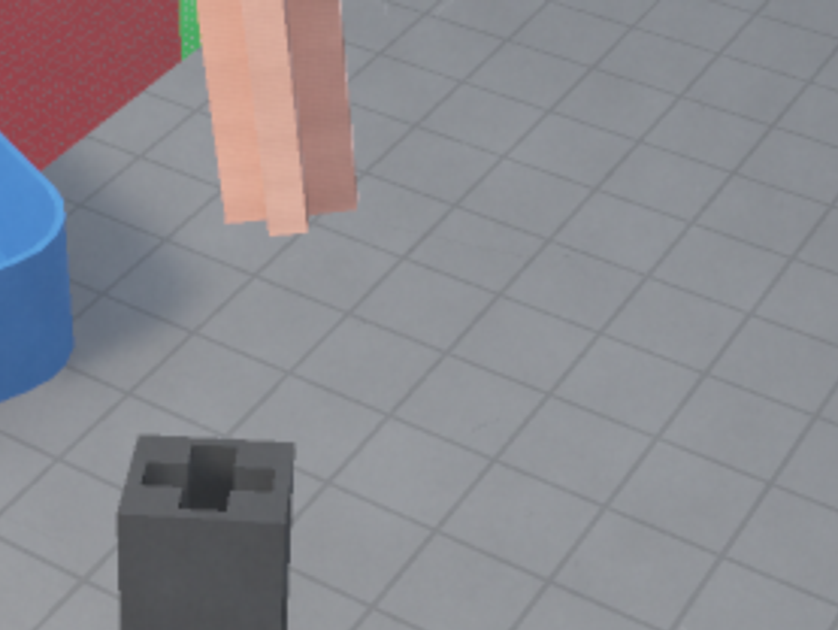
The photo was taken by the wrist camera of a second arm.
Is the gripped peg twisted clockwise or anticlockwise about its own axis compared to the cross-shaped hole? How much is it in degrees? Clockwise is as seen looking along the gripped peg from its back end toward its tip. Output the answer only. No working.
0.0°

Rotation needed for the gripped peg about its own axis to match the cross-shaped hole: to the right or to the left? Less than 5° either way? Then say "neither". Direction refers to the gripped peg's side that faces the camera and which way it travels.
neither

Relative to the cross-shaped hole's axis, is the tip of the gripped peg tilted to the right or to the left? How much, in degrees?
Right, 8.4°

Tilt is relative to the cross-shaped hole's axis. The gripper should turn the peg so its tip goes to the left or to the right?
So the tip goes to the left.

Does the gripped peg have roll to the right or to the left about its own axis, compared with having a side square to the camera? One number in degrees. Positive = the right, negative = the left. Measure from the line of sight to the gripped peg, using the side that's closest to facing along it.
-5.6

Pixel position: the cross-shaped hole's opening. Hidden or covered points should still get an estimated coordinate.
x=208, y=476

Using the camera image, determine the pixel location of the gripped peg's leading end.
x=292, y=210

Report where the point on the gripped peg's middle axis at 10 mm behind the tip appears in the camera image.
x=277, y=77

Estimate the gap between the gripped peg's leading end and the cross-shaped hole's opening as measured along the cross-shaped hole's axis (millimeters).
23.7 mm

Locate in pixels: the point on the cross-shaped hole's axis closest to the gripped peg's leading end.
x=211, y=206

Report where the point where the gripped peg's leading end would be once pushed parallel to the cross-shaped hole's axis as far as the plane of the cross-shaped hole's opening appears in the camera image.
x=281, y=481
